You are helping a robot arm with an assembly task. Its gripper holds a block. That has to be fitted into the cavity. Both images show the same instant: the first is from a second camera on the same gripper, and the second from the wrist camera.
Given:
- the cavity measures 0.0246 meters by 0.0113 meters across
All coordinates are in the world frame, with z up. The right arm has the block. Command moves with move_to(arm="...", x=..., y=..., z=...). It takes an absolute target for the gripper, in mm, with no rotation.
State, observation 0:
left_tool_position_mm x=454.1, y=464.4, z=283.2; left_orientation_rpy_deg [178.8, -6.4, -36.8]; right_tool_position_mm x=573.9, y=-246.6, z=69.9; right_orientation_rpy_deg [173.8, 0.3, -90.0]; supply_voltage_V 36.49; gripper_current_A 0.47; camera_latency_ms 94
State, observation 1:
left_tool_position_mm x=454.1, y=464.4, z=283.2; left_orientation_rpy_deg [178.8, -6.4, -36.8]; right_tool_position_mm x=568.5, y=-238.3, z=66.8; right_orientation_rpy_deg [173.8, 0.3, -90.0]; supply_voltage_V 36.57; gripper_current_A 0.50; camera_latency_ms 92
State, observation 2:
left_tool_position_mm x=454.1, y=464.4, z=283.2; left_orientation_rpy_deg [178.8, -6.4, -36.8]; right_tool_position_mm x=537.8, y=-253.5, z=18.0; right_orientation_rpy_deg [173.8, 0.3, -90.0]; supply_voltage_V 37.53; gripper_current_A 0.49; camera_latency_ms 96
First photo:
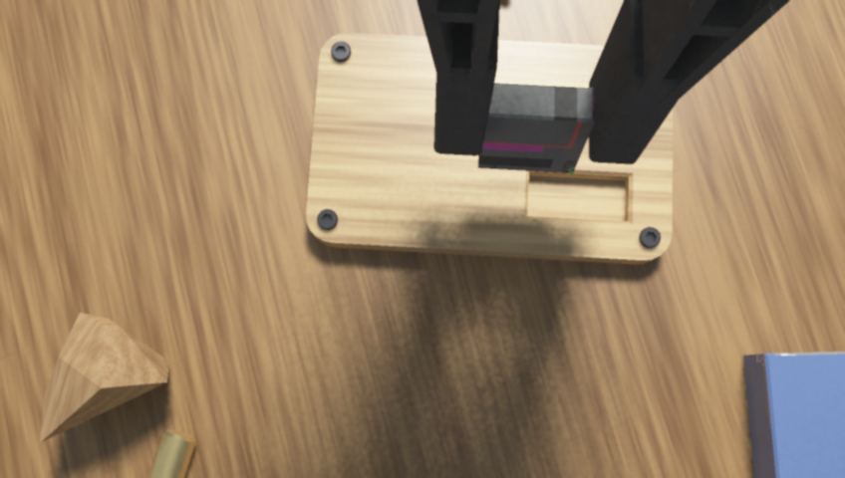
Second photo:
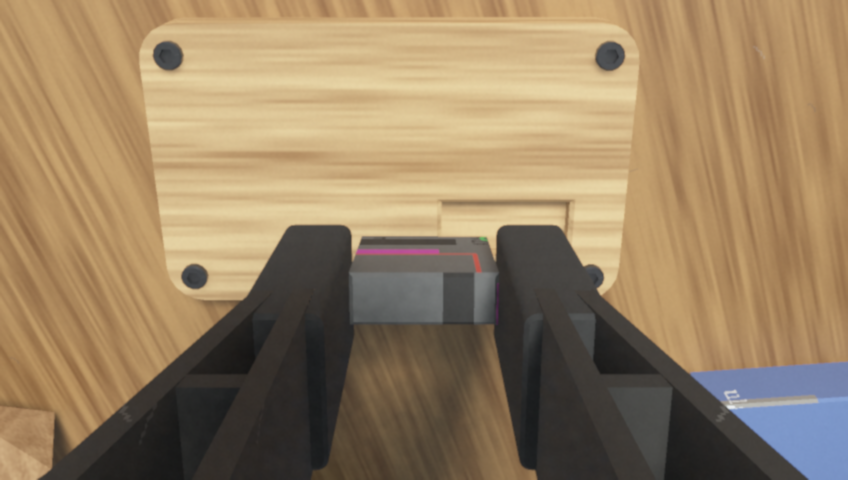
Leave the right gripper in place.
move_to(arm="right", x=537.8, y=-253.5, z=18.0)
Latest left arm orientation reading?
[178.8, -6.4, -36.8]
